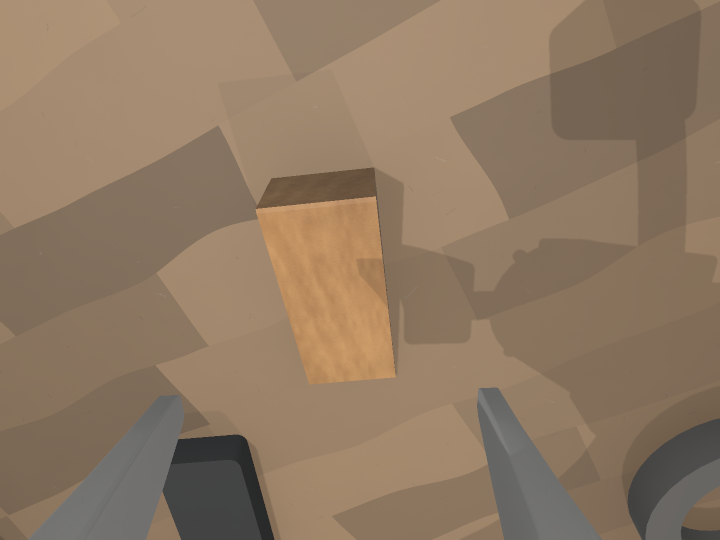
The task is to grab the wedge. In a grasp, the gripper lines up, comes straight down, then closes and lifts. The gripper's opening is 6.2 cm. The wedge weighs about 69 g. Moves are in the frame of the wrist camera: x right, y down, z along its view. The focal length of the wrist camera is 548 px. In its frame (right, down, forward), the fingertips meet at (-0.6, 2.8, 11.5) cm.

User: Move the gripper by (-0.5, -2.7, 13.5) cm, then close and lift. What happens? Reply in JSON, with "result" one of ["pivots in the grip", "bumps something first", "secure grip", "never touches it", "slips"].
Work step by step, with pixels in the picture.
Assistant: Open fingertips: (266, 274) and (402, 270)
Their height above the table: 1.5 cm
Way in: clear.
The fingers overlap it by 1.3 cm from their tips.
Width at the pads: 4.6 cm
Once gripped, the pads press on it about 5° from head-on.
Weight: about 69 g
Center of mass: (333, 267), 0.2 cm horizontally from the middle of where it's gripped
The pads can hold that.
Answer: {"result": "secure grip"}

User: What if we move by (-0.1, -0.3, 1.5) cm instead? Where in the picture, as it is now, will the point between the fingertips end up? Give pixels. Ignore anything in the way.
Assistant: (327, 372)

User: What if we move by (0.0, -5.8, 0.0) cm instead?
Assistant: (329, 125)

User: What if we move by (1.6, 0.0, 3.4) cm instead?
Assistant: (394, 371)

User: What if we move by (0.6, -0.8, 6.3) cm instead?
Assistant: (359, 331)

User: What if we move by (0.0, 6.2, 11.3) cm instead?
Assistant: (344, 486)

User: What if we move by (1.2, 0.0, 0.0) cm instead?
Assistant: (388, 401)

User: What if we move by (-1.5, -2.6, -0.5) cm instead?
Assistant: (254, 279)

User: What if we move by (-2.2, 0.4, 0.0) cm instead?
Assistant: (225, 419)
